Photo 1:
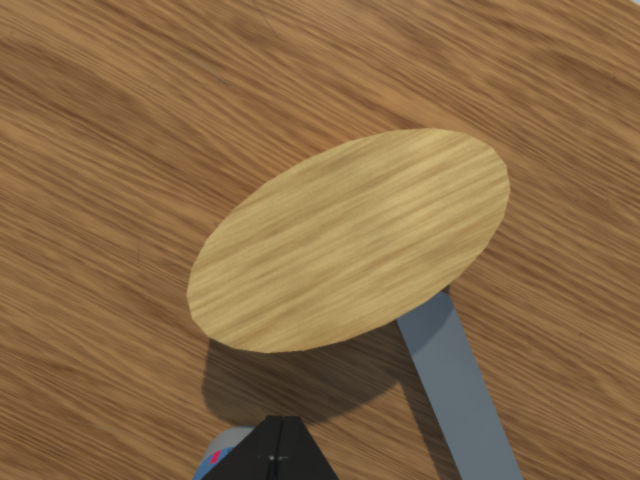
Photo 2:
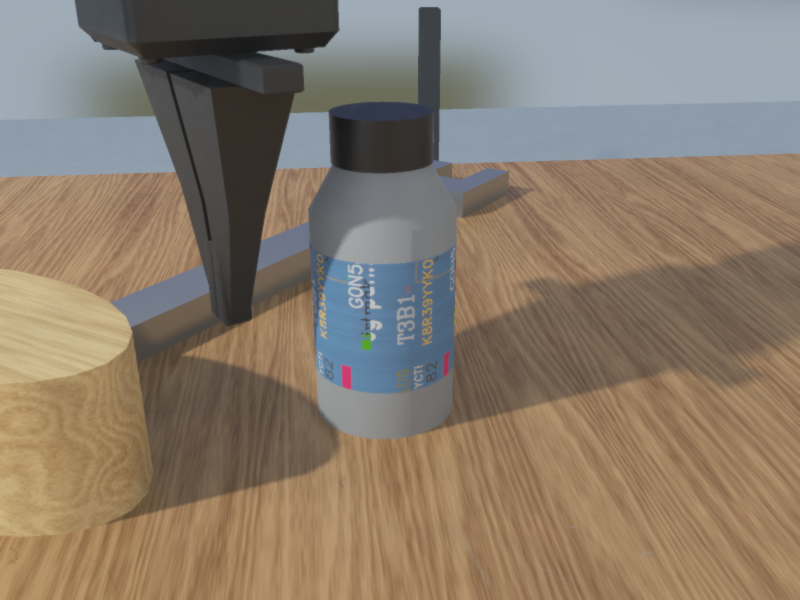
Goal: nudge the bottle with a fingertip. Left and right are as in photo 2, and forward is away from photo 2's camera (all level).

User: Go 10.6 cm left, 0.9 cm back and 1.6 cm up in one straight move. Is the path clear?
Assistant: No
